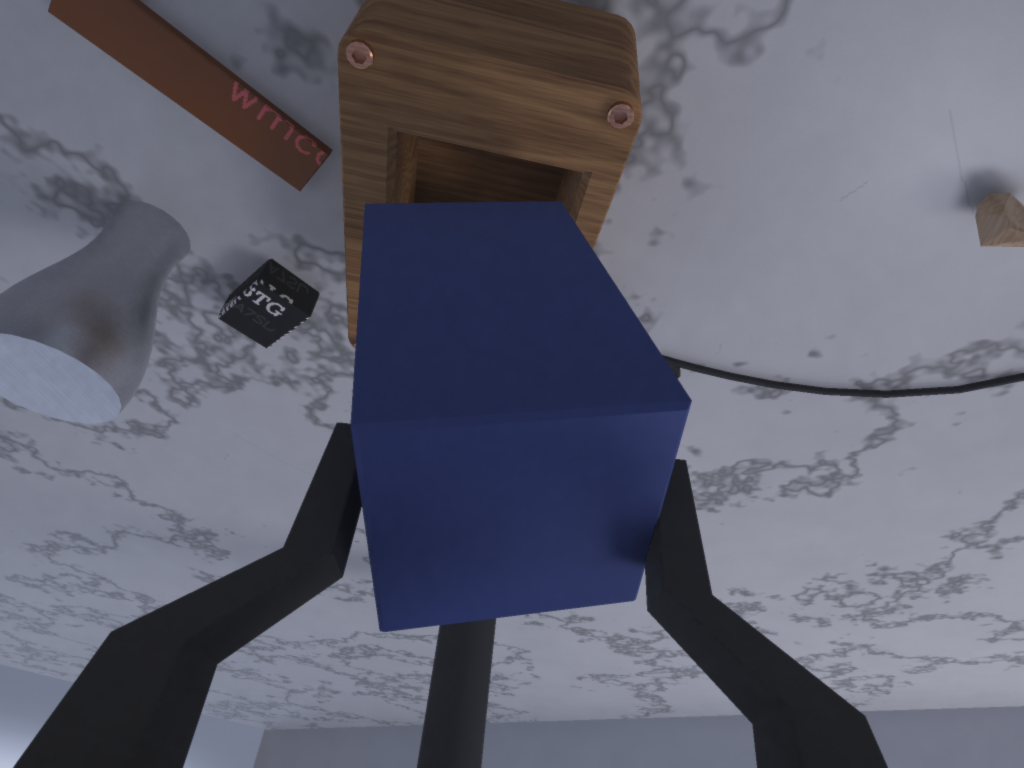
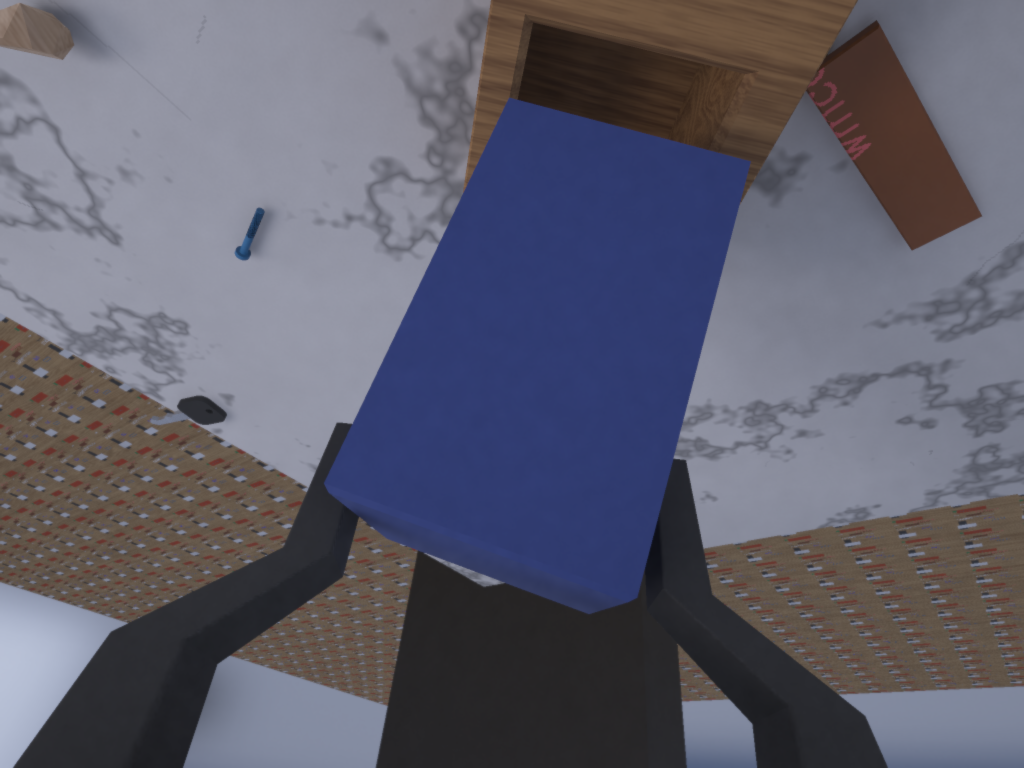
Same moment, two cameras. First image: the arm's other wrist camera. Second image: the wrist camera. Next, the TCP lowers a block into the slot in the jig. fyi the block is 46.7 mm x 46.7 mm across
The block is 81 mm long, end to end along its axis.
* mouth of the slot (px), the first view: (477, 231)
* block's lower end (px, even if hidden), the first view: (464, 288)
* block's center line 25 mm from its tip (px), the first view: (476, 339)
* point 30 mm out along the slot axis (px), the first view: (462, 306)
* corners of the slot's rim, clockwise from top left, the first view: (395, 135), (582, 176), (540, 307), (389, 277)
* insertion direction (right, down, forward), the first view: [0.09, -0.78, 0.62]
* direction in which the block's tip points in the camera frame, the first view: [-0.17, -0.59, 0.79]
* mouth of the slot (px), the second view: (607, 152)
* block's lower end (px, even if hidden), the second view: (609, 206)
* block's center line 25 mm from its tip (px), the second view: (576, 298)
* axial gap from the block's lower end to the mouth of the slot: 23.0 mm
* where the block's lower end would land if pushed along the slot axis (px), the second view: (608, 150)
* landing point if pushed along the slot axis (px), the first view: (475, 233)
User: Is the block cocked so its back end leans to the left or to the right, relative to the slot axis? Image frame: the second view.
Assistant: left
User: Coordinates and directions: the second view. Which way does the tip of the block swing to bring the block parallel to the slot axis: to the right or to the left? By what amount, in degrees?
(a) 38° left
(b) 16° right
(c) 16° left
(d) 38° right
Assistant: c
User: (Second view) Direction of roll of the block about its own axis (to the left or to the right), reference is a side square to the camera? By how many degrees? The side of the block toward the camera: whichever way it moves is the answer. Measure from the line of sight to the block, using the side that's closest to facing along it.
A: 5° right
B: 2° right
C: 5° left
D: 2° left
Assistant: C
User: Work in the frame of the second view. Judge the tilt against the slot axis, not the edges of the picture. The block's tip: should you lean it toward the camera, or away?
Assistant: away
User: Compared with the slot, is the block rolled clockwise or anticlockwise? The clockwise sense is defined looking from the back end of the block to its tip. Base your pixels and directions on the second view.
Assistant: anticlockwise
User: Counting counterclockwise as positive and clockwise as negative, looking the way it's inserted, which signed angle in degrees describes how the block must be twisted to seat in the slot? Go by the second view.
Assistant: -7°
